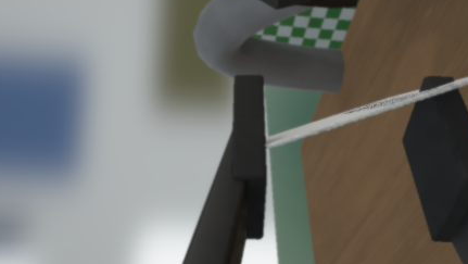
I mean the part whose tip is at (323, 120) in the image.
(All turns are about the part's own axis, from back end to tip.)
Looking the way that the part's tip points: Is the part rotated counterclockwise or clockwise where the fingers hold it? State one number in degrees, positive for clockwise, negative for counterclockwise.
-18
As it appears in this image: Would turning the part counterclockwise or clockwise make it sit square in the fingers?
clockwise
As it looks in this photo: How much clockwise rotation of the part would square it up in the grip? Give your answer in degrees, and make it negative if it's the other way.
18
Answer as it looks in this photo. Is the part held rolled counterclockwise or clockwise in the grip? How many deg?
counterclockwise, 18°
